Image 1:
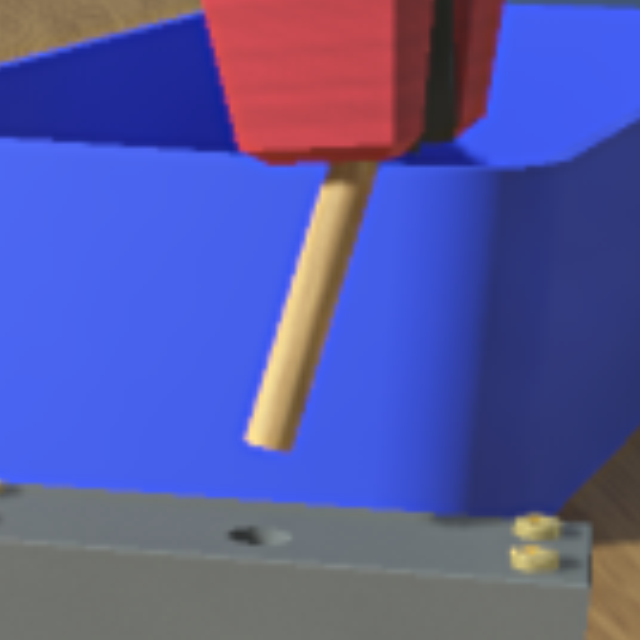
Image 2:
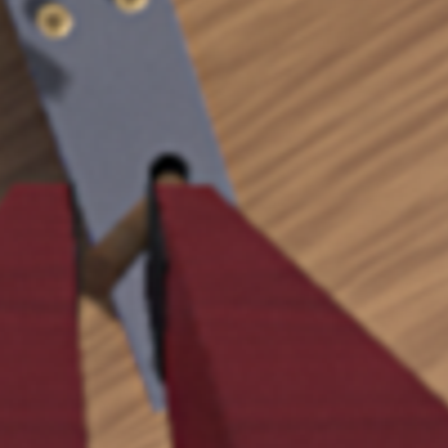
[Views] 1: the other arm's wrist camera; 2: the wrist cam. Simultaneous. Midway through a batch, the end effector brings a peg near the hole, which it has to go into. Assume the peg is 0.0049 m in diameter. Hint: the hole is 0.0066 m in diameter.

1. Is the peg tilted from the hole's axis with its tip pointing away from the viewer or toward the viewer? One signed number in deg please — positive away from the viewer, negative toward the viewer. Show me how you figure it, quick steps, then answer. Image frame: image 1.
If it were straight, the peg would be seen about 76° from end-on
It's seen about 86° from end-on
Its back end leans 86 - 76 = 10° away from the viewer, so its tip points toward the viewer
Final answer: -10
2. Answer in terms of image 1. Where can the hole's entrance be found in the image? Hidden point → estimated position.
(258, 536)
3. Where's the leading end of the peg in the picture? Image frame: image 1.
(268, 446)
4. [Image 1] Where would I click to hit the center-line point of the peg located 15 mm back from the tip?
(311, 304)
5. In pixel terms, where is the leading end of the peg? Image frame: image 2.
(170, 192)
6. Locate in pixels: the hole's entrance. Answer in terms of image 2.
(168, 173)
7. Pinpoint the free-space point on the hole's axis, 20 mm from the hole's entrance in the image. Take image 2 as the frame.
(182, 216)
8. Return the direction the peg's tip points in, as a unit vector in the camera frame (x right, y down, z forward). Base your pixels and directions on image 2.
[0.25, -0.17, 0.95]
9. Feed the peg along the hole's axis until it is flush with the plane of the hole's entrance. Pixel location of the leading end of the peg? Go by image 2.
(164, 173)
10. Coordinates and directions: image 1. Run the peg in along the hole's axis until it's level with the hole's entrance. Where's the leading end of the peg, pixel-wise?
(261, 534)
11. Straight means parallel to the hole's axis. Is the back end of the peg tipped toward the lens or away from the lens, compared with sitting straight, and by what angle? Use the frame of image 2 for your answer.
Toward the lens, 12°
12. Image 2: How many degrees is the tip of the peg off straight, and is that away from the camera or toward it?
12°, away from the camera
